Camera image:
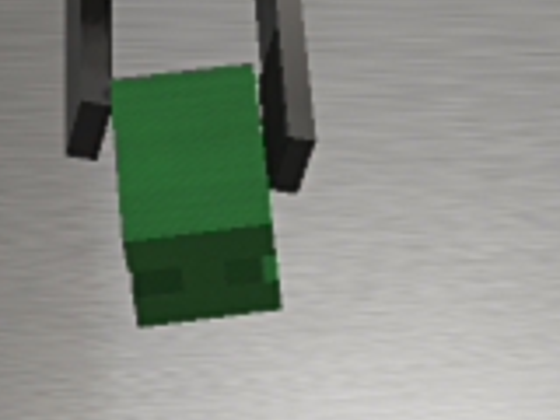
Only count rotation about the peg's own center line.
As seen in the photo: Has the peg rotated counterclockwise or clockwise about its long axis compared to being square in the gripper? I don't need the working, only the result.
counterclockwise

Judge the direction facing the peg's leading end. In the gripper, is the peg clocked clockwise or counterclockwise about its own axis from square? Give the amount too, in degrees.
counterclockwise, 19 degrees

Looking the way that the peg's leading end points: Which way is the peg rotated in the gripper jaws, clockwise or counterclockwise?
clockwise
